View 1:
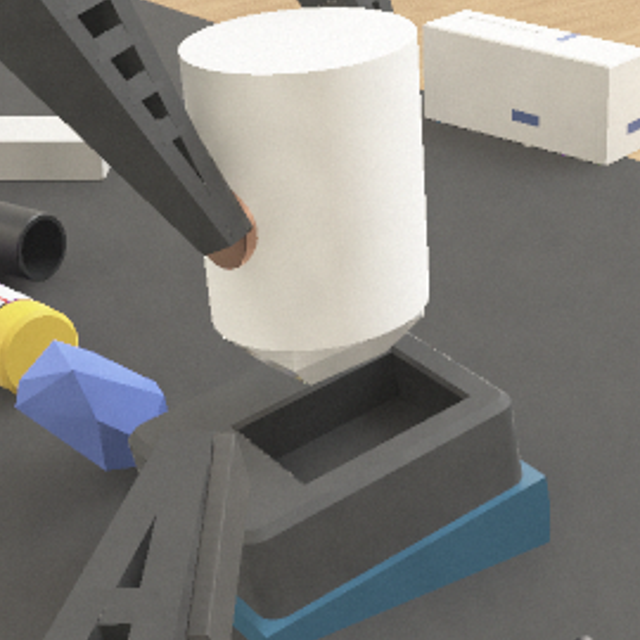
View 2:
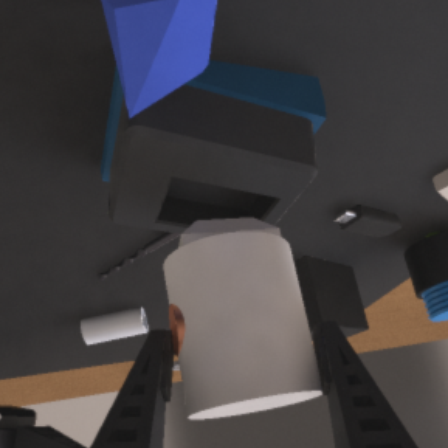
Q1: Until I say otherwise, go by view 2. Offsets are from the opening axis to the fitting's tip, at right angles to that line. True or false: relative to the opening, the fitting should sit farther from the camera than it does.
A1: True

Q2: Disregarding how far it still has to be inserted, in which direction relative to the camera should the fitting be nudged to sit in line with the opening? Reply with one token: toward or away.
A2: away

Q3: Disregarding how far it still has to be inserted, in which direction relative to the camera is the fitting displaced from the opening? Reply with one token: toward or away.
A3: toward

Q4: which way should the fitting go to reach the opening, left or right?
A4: left

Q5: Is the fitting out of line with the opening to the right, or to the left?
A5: right

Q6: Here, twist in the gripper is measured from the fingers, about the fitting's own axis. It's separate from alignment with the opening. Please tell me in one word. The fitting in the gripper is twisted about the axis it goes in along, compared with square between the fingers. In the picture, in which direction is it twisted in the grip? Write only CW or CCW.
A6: CW

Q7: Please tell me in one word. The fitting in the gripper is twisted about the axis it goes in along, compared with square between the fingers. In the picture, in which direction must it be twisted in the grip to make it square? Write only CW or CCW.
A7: CCW

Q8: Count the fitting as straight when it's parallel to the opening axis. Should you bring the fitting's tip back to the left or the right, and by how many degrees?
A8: The right, 8°

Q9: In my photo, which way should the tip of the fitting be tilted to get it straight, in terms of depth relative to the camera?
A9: Away from the camera

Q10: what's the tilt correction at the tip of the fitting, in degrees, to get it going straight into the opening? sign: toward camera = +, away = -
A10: -2°

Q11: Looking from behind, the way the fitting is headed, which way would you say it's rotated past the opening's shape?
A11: Counterclockwise.
